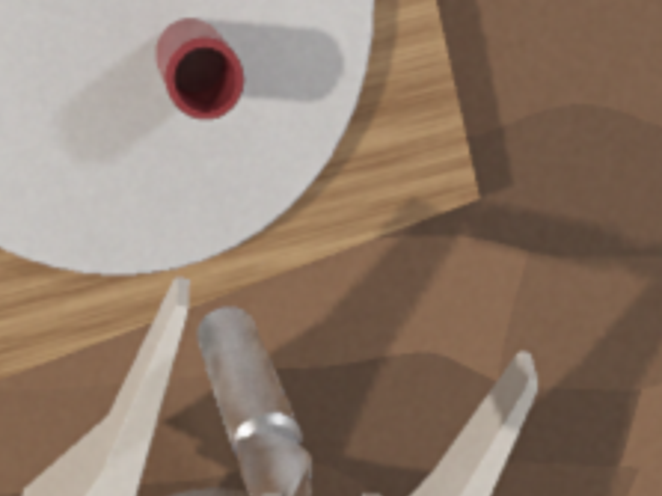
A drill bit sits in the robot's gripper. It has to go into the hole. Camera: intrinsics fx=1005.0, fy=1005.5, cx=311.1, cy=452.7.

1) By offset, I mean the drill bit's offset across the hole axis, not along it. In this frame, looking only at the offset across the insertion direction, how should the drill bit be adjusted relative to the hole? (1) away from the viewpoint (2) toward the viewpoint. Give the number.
2
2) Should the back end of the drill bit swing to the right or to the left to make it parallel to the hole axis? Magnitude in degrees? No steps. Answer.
1° left
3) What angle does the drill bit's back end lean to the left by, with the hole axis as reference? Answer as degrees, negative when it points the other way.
-1
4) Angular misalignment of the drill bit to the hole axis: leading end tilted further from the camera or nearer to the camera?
Nearer
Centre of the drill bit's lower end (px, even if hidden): (225, 330)
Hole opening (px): (205, 80)
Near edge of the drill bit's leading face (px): (217, 311)
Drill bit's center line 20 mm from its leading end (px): (246, 387)
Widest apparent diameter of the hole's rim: 66 px
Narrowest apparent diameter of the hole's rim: 62 px
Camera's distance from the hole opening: 21.8 cm
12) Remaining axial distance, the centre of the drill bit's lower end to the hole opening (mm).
Hard to tell from nearly end-on: about 13 to 36 mm. A look from the side would settle it.
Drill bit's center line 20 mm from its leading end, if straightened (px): (239, 375)
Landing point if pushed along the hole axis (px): (206, 272)
